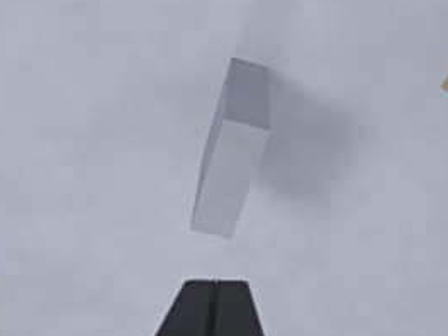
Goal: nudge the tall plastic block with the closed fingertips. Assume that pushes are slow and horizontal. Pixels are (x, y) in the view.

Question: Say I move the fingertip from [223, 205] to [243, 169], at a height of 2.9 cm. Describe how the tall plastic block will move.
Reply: It slides, and turns counterclockwise by about 15° (seen from above).
